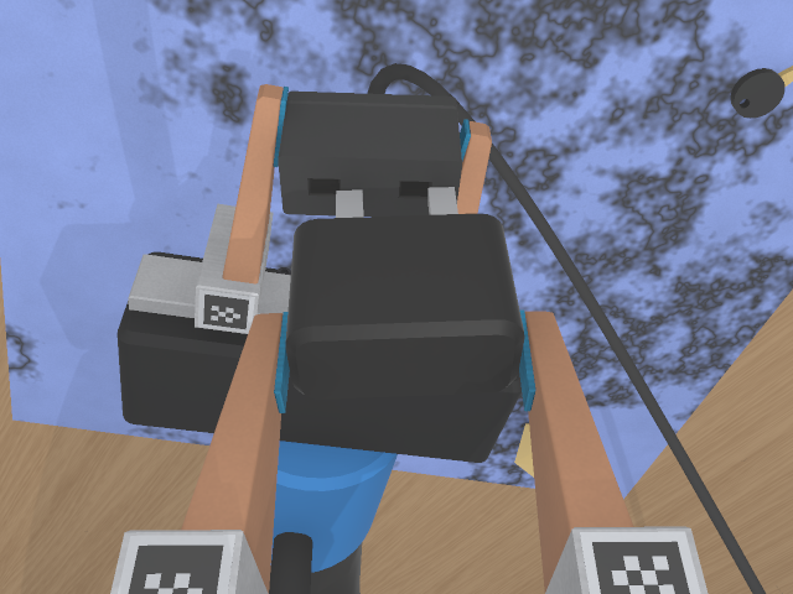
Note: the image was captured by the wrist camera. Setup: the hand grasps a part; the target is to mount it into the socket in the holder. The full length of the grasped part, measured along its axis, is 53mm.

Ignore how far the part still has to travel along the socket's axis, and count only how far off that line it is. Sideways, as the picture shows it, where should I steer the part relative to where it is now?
Further left
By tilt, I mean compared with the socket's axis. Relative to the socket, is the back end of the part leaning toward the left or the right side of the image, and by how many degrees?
Toward the right side, 2 degrees
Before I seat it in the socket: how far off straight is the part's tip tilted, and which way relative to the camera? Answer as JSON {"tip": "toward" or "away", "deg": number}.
{"tip": "away", "deg": 3}
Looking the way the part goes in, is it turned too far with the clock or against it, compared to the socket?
Against it
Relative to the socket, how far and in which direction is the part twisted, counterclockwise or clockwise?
It's twisted 3° counterclockwise.
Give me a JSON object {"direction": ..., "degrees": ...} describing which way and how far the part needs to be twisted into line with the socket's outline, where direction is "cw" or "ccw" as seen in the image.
{"direction": "cw", "degrees": 3}
